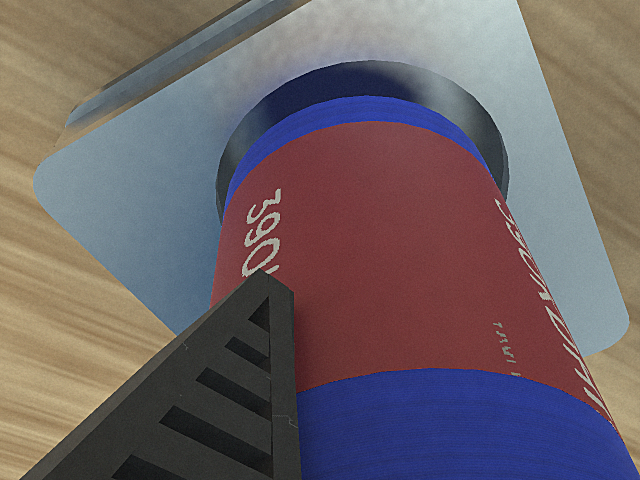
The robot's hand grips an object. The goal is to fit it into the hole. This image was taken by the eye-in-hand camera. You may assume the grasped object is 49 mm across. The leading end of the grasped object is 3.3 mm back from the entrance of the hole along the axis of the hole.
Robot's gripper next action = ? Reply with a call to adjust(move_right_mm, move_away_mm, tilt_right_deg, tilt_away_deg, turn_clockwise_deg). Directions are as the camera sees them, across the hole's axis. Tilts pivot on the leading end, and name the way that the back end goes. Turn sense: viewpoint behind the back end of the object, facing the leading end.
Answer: adjust(1.2, -0.4, 0, 0, 0)
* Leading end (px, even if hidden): (358, 214)
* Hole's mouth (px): (362, 201)
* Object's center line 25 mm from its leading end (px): (372, 307)
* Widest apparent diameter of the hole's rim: 295 px
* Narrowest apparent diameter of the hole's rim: 243 px
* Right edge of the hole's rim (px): (509, 177)
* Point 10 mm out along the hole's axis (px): (367, 233)
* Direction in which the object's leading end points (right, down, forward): [-0.04, -0.61, 0.79]
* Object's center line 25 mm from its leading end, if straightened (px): (372, 308)
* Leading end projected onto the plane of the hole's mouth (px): (356, 203)
